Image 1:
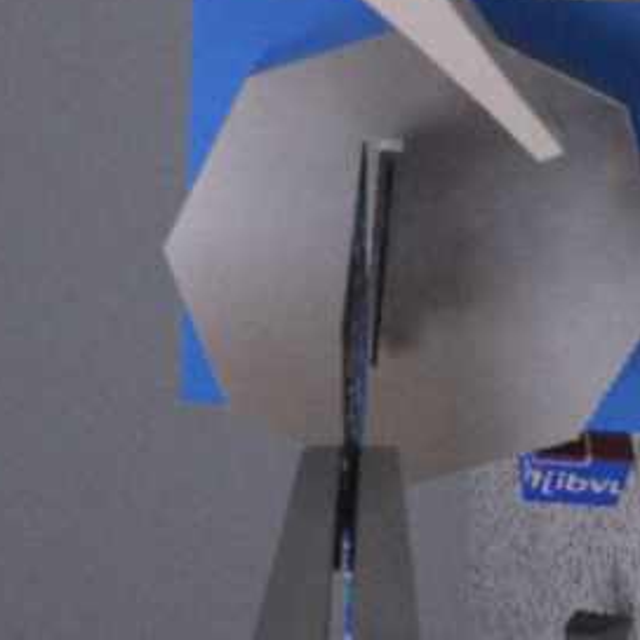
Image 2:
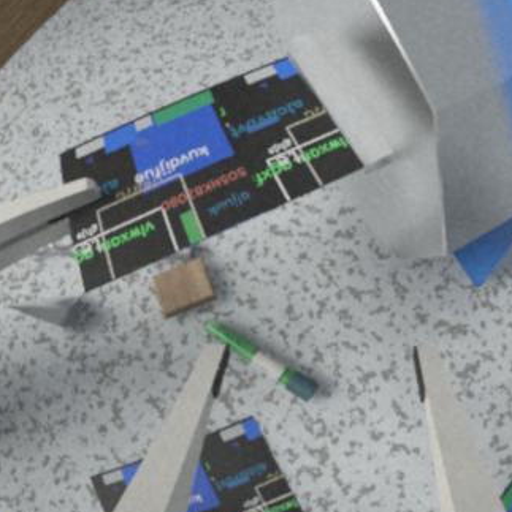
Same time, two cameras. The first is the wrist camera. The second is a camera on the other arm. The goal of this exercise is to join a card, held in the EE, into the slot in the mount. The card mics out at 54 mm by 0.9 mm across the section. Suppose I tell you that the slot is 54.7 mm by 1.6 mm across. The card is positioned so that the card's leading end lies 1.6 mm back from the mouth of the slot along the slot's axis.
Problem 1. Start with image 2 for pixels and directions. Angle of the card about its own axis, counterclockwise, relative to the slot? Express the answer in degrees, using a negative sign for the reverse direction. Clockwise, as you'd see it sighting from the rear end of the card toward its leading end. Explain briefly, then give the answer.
Across its leading end, its midline runs from x=289, y=59 to x=362, y=163
Matched to the slot, that would run from x=288, y=54 to x=362, y=167
So it's rolled about 5° counterclockwise
Answer: 5
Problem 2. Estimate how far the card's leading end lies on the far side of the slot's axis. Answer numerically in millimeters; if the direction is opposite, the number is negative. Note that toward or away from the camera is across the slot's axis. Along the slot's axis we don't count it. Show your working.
Image 2: leading end at x=321, y=105, slot at x=320, y=101
Image 1: leading end at x=365, y=249, slot at x=382, y=266
Let g be the gap along the axis, d the offset away from image 2's camera, and s the offset downward in image 2
s ≈ 1.3 mm
In image 2 it looks 0.0 mm out along the axis: 0.97 g + 0.25 d = 0.0
In image 1 it looks -4.0 mm across the axis (right is positive): 0.77 d + 0.64 s = -4.0
Solving: g = 1.6 mm, d = -6.3 mm
Answer: -6.3
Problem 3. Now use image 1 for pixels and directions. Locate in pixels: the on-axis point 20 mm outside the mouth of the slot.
x=381, y=305
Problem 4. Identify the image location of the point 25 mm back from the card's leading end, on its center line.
x=362, y=298
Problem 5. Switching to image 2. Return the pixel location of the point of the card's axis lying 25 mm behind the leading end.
x=247, y=136
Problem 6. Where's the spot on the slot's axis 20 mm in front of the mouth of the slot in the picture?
x=263, y=125
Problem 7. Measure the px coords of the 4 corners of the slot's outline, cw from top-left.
x=287, y=50, x=360, y=161, x=360, y=164, x=287, y=53
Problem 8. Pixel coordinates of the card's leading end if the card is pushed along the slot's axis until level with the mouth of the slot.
x=326, y=103
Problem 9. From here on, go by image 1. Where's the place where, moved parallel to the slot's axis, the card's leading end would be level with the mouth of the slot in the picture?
x=365, y=246
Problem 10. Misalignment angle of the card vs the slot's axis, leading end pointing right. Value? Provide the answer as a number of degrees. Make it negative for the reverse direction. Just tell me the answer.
0
